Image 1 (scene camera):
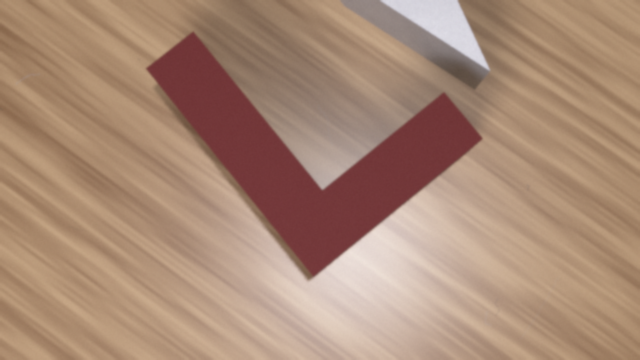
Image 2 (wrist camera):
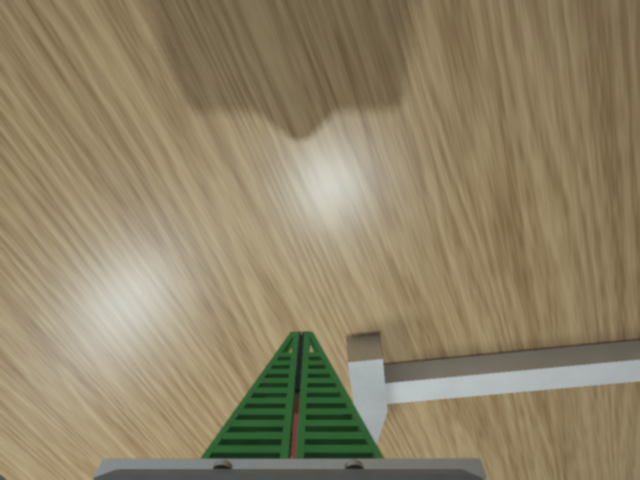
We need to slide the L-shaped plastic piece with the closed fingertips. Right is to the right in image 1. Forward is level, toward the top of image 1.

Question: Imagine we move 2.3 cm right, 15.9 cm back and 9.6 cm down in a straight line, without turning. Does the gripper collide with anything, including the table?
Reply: No.
